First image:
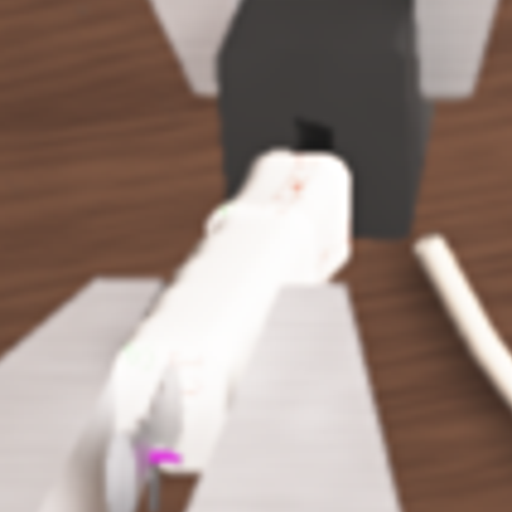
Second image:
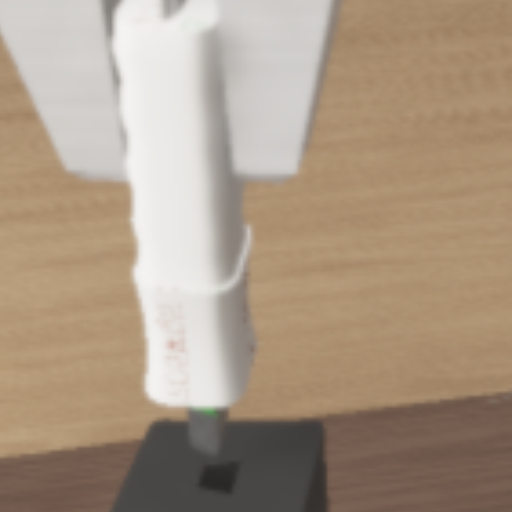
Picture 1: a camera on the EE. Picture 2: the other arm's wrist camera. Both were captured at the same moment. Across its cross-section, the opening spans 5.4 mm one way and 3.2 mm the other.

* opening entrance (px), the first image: (314, 145)
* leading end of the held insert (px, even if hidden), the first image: (324, 174)
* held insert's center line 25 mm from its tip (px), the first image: (251, 285)
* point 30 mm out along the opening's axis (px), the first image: (251, 358)
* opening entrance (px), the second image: (219, 475)
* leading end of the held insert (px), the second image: (209, 446)
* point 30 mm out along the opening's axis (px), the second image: (192, 164)
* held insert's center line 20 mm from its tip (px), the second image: (195, 272)
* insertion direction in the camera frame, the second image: [0.00, 0.93, 0.36]
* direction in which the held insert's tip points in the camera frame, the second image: [-0.06, 0.83, 0.56]
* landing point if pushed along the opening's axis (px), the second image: (211, 464)
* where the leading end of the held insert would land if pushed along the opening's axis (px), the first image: (327, 163)
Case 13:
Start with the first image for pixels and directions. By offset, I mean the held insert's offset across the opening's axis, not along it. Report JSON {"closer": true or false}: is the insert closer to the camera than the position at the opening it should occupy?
{"closer": false}
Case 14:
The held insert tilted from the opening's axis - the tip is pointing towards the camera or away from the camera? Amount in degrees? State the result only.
11° away
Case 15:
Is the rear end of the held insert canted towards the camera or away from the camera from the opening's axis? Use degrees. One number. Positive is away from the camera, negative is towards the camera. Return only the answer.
-11
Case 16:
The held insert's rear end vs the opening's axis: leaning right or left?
left
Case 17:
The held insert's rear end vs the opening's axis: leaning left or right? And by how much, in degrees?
7° left
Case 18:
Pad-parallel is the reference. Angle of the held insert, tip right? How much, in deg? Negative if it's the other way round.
4
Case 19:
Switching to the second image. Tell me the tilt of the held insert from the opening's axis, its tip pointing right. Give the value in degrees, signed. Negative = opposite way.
0
